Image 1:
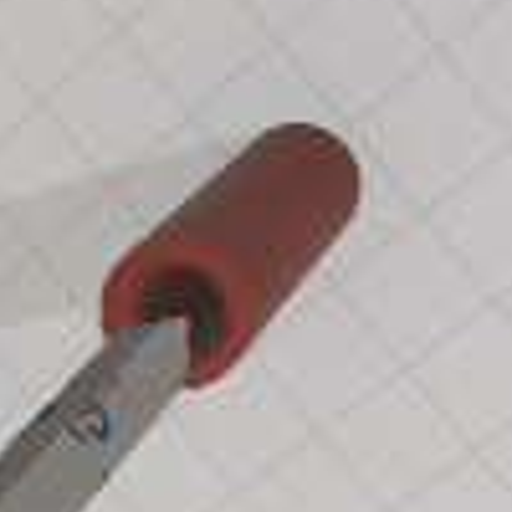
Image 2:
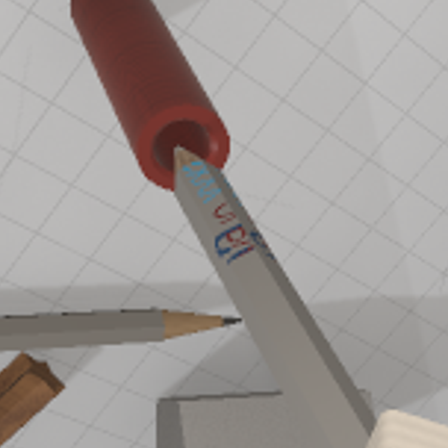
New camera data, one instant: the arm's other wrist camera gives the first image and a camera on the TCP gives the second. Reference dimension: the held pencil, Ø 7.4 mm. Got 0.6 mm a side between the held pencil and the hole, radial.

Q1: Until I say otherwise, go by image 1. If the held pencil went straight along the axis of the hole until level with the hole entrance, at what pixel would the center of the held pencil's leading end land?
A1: (184,320)

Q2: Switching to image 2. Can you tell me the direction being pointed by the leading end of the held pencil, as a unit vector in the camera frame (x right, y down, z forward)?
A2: [-0.40, -0.60, 0.69]

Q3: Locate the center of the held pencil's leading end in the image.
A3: (178,148)

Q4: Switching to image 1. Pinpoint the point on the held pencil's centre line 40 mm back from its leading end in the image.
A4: (34,490)

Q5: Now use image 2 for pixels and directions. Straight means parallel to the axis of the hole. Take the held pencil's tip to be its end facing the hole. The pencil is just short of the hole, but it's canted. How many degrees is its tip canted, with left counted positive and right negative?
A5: +1.6°

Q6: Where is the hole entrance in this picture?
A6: (184,149)

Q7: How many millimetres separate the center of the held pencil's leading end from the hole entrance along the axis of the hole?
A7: 0.2 mm

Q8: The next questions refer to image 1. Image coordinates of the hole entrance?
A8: (175,315)

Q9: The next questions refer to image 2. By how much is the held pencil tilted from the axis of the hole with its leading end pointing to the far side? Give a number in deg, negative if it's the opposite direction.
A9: 1.9

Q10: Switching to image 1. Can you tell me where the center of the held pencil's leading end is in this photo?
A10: (184,321)

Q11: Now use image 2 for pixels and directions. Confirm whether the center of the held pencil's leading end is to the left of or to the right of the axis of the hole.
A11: left

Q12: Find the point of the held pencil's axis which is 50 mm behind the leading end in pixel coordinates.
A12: (287,336)

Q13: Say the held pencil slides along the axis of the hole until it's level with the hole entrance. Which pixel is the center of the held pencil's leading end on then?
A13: (177,148)

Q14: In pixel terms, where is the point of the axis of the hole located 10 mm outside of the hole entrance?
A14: (201,183)

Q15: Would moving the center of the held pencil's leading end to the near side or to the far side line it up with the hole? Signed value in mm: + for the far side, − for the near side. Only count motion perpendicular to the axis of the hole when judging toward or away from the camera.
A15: 0.6

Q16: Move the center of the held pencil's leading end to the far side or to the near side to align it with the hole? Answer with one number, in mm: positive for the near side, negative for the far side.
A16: -0.6

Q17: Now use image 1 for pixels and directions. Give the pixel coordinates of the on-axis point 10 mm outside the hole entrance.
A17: (144,346)
